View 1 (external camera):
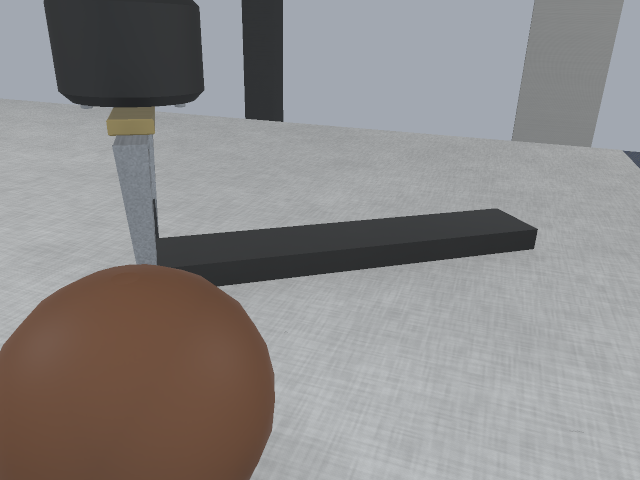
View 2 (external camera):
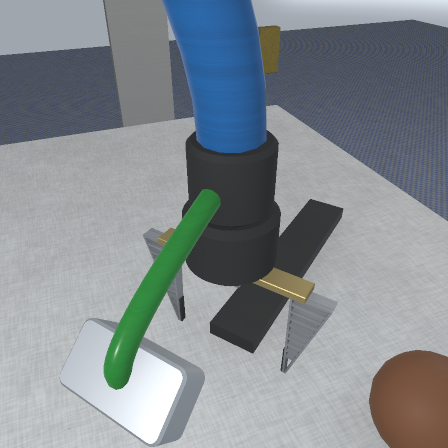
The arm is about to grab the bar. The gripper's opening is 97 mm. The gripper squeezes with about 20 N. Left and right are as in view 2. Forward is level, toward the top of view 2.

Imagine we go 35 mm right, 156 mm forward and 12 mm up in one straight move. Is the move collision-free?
No
